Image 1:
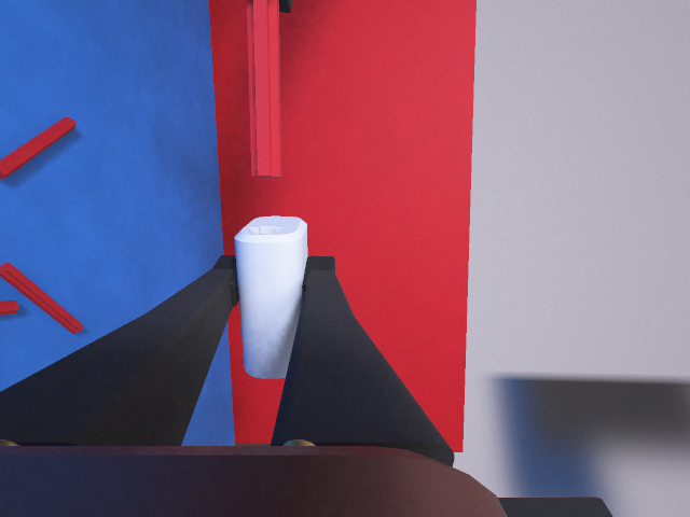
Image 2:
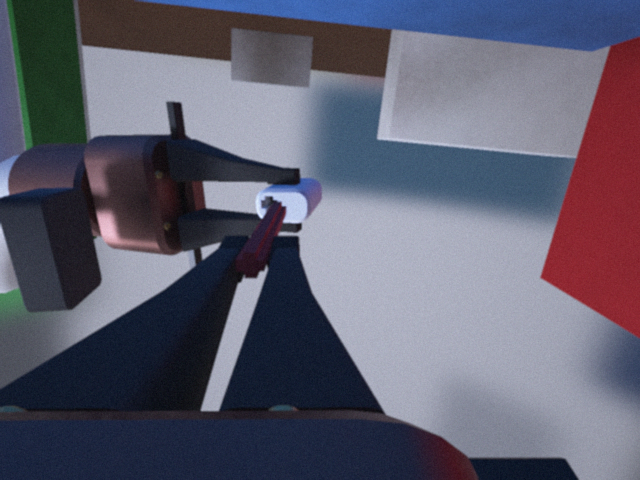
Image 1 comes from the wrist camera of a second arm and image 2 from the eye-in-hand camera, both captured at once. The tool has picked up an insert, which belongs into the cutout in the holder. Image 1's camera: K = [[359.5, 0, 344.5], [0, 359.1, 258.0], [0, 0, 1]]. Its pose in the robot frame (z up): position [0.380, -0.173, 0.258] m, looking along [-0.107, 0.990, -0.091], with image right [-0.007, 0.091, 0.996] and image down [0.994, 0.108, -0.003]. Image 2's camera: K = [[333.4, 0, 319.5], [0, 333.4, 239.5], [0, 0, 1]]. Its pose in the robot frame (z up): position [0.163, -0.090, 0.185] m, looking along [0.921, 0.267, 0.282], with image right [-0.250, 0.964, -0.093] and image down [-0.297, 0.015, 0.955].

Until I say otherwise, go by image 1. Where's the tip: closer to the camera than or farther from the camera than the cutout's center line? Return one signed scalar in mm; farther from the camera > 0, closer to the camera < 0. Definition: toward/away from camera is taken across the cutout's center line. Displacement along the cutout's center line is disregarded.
9.8

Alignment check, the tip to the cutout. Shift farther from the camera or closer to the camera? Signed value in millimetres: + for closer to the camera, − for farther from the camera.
9.8

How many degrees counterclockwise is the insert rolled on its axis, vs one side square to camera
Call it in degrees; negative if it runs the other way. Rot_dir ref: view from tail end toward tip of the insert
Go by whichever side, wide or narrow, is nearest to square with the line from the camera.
-12

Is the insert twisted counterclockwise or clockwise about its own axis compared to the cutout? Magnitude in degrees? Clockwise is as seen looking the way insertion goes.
1 deg clockwise

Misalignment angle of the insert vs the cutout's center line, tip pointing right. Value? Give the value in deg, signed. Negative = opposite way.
-1

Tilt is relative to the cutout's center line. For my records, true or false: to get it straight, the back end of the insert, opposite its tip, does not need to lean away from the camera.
True

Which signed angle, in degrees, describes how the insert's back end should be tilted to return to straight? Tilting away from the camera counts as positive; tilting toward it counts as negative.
-9°
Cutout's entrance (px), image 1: (265, 229)
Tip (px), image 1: (266, 176)
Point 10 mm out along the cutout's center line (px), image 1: (263, 197)
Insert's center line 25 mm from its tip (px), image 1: (265, 95)
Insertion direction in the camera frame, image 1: [-0.02, 0.96, 0.30]
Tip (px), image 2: (278, 209)
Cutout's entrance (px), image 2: (269, 204)
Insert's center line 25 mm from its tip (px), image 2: (272, 220)
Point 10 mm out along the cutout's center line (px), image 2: (264, 208)
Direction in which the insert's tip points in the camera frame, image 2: [-0.01, -0.31, 0.95]
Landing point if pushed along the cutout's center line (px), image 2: (285, 203)
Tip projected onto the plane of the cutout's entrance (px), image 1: (269, 223)
